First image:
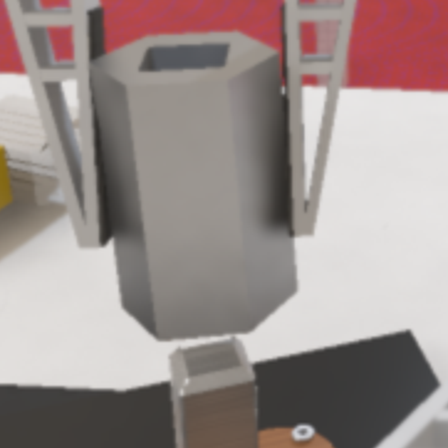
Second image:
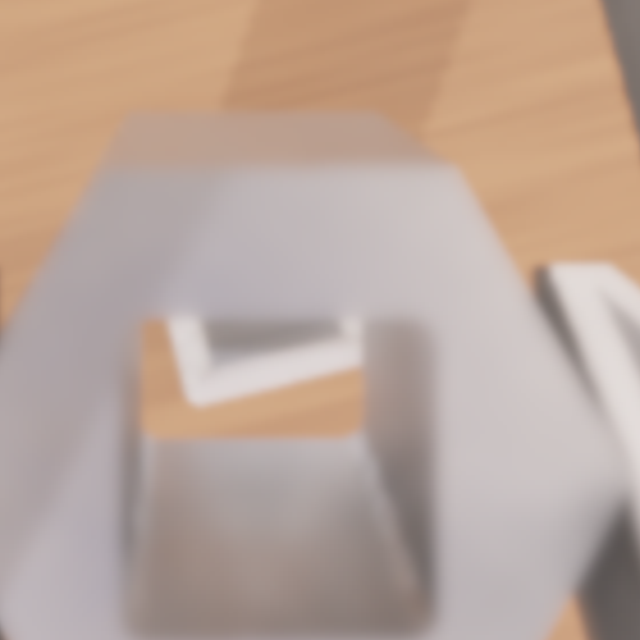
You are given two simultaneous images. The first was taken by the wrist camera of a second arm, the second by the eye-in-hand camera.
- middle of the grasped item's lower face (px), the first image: (211, 300)
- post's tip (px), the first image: (210, 357)
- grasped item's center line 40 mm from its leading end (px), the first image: (188, 82)
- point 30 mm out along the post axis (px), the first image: (200, 208)
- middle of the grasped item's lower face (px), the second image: (251, 326)
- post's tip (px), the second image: (261, 285)
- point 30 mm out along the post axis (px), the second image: (255, 303)
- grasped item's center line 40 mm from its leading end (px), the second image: (275, 458)
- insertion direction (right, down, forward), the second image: [0.01, 0.16, 0.99]
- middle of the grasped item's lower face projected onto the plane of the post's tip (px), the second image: (254, 318)
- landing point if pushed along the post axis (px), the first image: (214, 350)
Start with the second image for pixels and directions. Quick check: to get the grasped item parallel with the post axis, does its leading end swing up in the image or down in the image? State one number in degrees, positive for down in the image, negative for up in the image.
+5
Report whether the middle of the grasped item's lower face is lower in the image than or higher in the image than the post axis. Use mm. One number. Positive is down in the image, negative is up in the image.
+2.1
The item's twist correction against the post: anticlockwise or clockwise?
The twist correction is anticlockwise.
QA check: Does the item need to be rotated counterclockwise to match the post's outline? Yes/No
Yes
